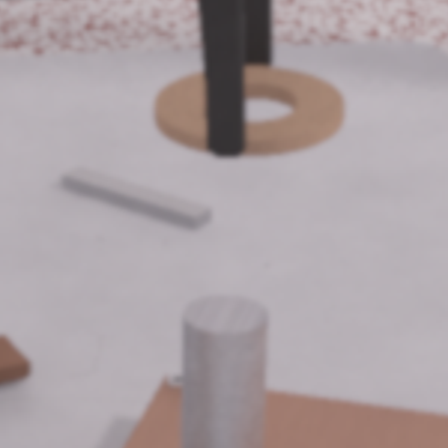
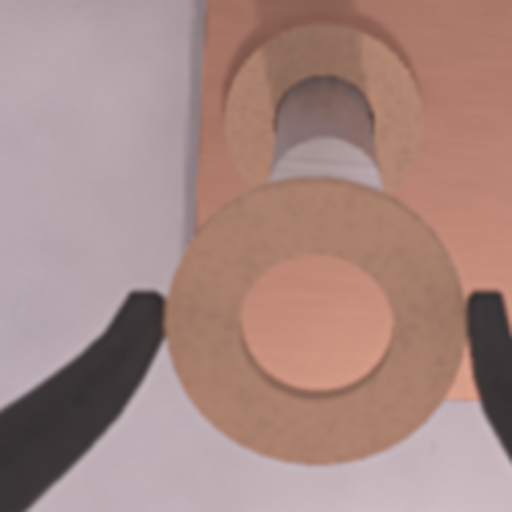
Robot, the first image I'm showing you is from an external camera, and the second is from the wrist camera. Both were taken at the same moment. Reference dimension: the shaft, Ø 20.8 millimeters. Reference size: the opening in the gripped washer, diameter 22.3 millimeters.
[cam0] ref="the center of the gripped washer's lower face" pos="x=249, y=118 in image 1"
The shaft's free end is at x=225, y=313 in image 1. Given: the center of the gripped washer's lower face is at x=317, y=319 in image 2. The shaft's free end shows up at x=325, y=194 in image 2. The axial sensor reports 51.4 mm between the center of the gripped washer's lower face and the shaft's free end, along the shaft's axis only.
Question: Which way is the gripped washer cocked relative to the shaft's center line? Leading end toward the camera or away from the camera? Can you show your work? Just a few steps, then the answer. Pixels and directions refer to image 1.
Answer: If it were straight, the gripped washer would be seen about 69° from end-on
It's seen about 67° from end-on
Its tail end leans 69 - 67 = 2° toward the camera, so its leading end points away from the camera
So: away
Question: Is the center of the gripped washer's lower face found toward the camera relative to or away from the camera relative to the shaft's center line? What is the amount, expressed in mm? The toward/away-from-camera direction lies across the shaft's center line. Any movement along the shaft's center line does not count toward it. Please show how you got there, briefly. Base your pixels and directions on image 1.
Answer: Image 1: leading end at x=249, y=118, shaft at x=225, y=313
Image 2: leading end at x=317, y=319, shaft at x=325, y=194
Let g be the gap along the axis, d the offset away from image 1's camera, and s the offset to the right in image 1
s ≈ 4.2 mm
In image 1 it looks 45.0 mm out along the axis: 0.89 g + 0.45 d = 45.0
In image 2 it looks -1.5 mm across the axis (right is positive): 0.99 d + 0.13 s = -1.5
Solving: g = 51.6 mm, d = -2.1 mm
So: toward, 2.1 mm
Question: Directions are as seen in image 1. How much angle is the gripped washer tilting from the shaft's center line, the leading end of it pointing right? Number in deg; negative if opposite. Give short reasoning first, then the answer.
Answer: Leading end at x=249, y=118
10 mm back along its center line: x=249, y=77
If it were straight, that would be at x=250, y=76
The difference has a component of 1.7 px left
At about 4.41 px/mm, that's 1.7 / 4.41 = 0.4 mm
Its tail end leans asin(0.4 / 10) = 2° that way, so its leading end points right
So: 2
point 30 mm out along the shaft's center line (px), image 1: x=228, y=199
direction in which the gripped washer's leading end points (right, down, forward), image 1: [0.00, 0.86, 0.50]
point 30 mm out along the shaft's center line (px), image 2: x=326, y=245
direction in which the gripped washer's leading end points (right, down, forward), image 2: [-0.02, -0.32, 0.95]
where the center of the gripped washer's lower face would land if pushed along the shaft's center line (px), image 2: x=317, y=217
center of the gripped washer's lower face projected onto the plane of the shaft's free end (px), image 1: x=243, y=318
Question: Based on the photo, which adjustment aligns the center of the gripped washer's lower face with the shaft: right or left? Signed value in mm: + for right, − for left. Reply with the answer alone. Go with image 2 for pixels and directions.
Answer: 1.5
